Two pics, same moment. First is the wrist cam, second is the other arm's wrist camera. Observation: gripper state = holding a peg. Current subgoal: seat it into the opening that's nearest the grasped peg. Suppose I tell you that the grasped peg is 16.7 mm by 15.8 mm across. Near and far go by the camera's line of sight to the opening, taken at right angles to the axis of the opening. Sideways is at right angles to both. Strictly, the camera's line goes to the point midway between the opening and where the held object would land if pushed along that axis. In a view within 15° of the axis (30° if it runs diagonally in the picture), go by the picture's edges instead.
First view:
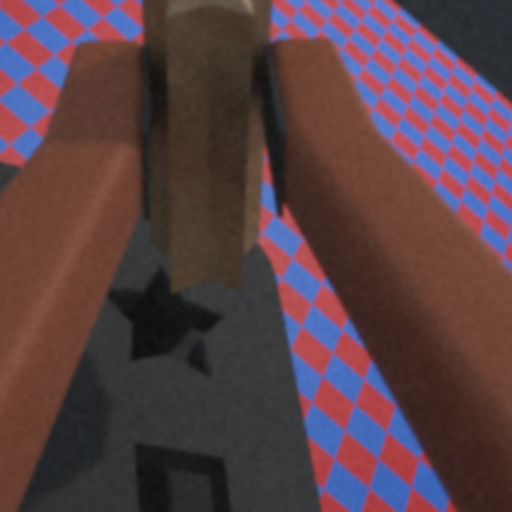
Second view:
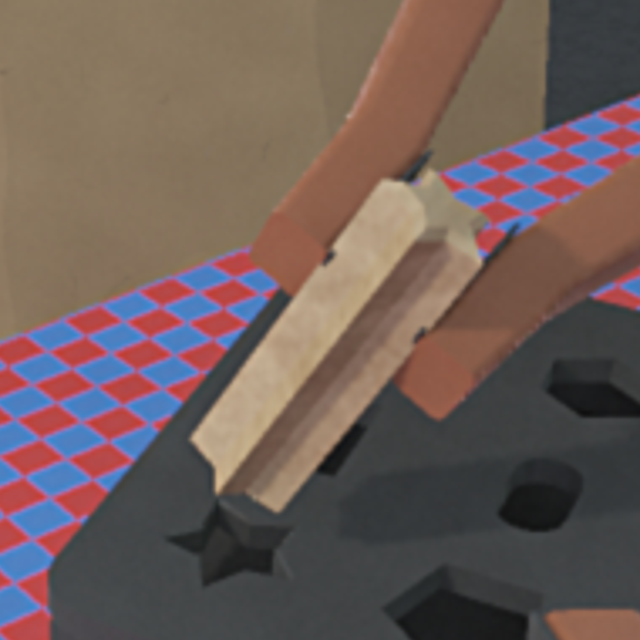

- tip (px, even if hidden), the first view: (205, 259)
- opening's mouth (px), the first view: (166, 320)
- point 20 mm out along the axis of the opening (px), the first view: (224, 238)
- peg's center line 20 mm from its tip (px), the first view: (206, 167)
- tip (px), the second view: (238, 472)
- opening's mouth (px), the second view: (234, 543)
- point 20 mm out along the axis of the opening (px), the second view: (244, 434)
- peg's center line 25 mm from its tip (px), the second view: (326, 359)
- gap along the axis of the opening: 13.9 mm
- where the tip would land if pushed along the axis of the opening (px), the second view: (231, 547)
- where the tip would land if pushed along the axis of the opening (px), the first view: (165, 315)

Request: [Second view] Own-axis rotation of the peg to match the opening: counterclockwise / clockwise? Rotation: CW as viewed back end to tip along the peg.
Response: counterclockwise

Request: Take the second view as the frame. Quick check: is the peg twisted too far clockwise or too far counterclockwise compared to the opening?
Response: clockwise

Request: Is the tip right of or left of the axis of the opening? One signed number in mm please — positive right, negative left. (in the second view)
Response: -0.4

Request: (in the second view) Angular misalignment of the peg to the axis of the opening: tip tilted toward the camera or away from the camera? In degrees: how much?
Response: 8 degrees away

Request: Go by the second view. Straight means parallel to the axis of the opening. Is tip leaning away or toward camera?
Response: away

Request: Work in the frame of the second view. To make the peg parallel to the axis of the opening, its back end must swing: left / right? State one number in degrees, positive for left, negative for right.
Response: 25

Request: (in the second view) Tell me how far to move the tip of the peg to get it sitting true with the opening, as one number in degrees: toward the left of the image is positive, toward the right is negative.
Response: -25°
